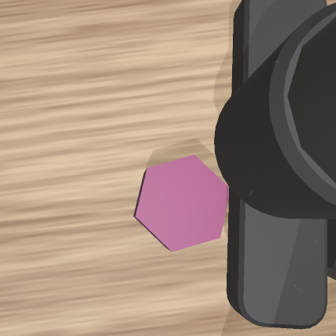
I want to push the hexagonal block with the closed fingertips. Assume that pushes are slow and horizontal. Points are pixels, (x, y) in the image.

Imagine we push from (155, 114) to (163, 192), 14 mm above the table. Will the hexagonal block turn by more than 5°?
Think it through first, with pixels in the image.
In the image, it goes mostly down.
The center of mass is at (179, 203).
The push's line passes left of the center of mass.
Pushing down, left of the center of mass, turns it counterclockwise.
Answer: Yes.
